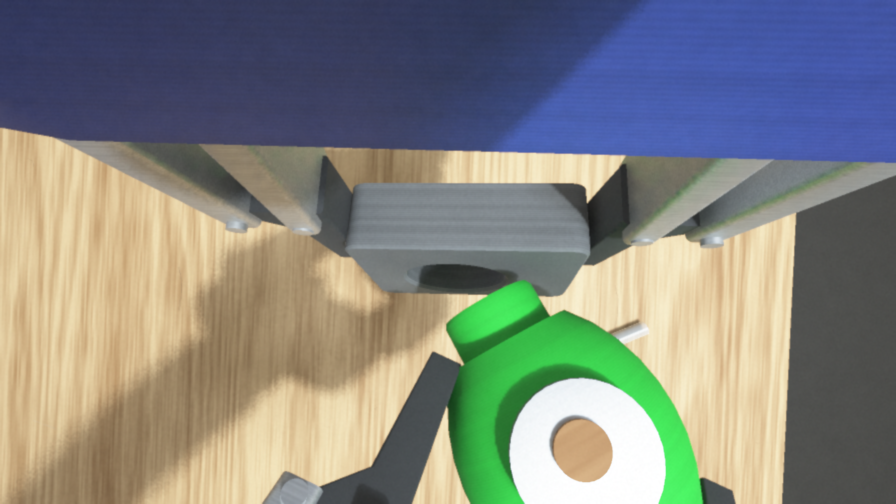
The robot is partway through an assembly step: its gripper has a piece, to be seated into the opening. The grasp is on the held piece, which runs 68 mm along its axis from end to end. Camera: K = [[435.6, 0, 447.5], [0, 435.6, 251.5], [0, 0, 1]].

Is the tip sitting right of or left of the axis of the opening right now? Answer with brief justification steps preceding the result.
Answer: Tip at (486, 303), opening at (455, 279)
Gap along the axis ≈ 9.6 mm
Pushed straight in, it lands at (486, 270)
Its miss has a component of 30.9 px right
Scale that way ≈ 3.38 px/mm
Offset = 30.9 / 3.38 = 9.1 mm
Final answer: Right
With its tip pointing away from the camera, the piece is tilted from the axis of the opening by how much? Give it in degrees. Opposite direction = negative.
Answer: -3
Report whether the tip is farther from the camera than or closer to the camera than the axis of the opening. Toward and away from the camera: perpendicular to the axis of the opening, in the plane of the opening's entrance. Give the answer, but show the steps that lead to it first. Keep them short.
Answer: Tip at (486, 303), opening at (455, 279)
Gap along the axis ≈ 9.6 mm
Pushed straight in, it lands at (486, 270)
Its miss has a component of 10.6 px closer to the camera
Scale that way ≈ 0.94 px/mm
Offset = 10.6 / 0.94 = 11.3 mm
Final answer: Closer
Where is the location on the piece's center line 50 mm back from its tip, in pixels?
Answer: (586, 480)
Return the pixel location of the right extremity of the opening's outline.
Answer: (504, 281)
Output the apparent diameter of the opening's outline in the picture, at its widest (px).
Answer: 98 px
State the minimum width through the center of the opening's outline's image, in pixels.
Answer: 26 px
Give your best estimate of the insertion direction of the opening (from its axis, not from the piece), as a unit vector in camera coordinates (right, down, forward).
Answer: [0.05, -0.94, 0.33]
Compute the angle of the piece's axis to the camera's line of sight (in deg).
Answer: 83°
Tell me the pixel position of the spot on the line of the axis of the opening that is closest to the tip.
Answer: (454, 310)
